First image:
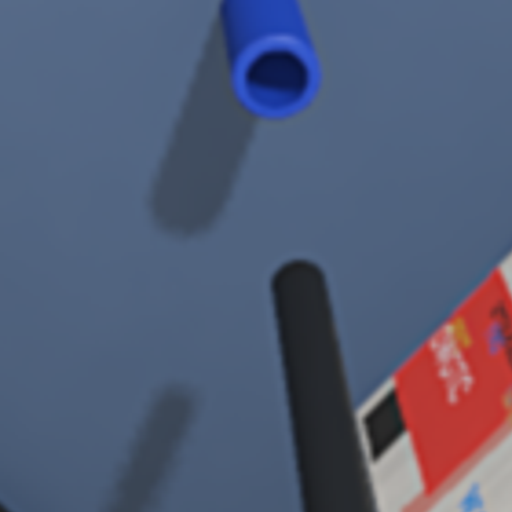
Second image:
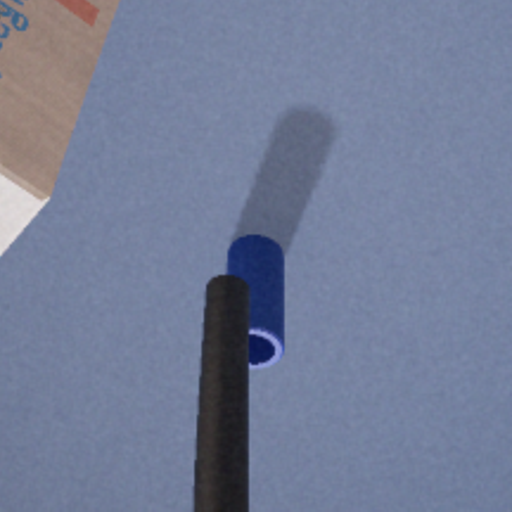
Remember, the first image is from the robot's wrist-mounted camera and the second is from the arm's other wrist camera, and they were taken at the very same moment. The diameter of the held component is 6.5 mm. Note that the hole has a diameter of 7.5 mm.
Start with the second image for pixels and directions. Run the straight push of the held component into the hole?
Not yet. Shift the held component 4.2 mm to the right and 21.8 mm further from the camera. Then slide it straight in.
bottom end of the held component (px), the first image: [298, 284]
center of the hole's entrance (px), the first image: [277, 79]
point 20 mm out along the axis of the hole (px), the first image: [295, 150]
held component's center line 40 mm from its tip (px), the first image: [335, 493]
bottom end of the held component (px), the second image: [228, 290]
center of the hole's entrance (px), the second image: [252, 349]
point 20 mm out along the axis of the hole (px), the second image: [250, 440]
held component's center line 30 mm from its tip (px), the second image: [222, 448]
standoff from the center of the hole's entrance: 9.0 mm
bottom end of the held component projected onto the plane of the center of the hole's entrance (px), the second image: [230, 251]
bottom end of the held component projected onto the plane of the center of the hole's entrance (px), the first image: [290, 247]
